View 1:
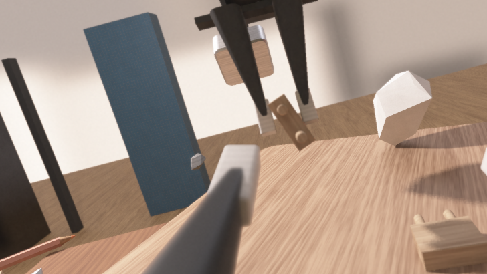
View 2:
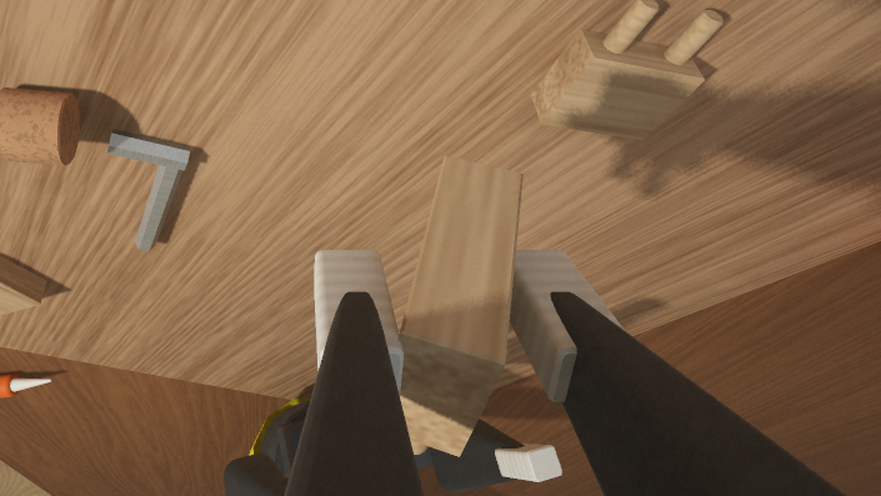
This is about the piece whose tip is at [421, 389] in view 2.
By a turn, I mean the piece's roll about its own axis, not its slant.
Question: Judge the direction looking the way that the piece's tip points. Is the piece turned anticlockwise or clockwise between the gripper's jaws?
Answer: clockwise
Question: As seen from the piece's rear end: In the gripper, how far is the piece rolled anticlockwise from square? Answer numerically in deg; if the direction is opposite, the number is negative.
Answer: -19
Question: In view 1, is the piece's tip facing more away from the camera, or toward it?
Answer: toward
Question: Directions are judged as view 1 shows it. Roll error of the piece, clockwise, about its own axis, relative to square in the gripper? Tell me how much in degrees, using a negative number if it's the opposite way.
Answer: -19
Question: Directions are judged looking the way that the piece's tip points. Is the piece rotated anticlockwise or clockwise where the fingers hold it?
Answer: clockwise
